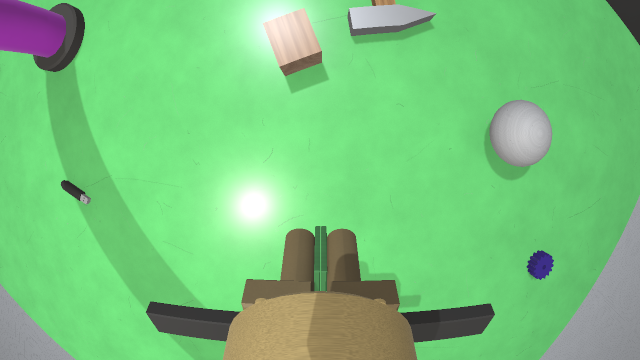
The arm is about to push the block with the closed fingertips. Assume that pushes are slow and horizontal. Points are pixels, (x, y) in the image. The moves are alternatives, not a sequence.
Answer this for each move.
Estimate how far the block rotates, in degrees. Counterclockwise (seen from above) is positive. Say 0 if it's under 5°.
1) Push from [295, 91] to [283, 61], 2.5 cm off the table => -22
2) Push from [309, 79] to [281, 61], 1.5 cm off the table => -31
